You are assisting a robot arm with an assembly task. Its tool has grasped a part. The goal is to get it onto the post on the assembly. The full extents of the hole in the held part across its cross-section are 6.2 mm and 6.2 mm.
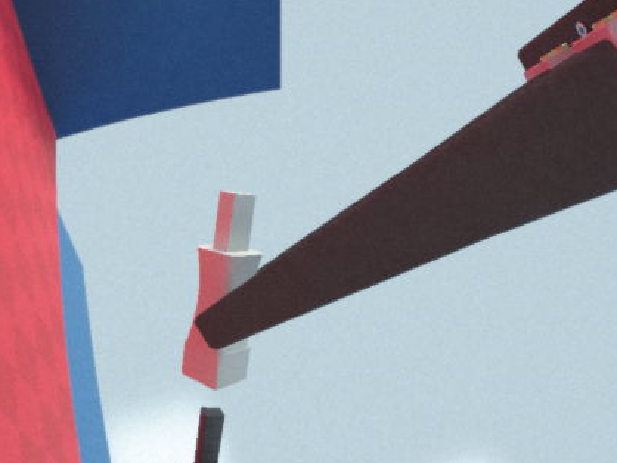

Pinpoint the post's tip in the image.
[212, 411]
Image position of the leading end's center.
[213, 376]
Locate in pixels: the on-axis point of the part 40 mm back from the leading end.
[234, 219]
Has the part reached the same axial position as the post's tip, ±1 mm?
No
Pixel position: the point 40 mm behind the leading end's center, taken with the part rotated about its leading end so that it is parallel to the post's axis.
[235, 218]
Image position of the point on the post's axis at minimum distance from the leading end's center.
[218, 370]
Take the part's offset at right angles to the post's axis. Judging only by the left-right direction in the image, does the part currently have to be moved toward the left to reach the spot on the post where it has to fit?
No
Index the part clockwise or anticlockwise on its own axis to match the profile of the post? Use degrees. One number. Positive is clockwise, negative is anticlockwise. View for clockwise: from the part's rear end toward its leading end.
34
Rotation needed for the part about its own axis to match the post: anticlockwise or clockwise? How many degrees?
Clockwise, 34°
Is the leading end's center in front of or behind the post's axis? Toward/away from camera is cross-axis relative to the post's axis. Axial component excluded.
In front
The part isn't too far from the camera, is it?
No, it isn't.
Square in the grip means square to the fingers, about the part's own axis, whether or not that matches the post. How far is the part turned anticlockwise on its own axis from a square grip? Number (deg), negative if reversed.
-27
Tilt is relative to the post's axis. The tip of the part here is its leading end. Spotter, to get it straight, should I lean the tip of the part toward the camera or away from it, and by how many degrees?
Toward the camera, 4°
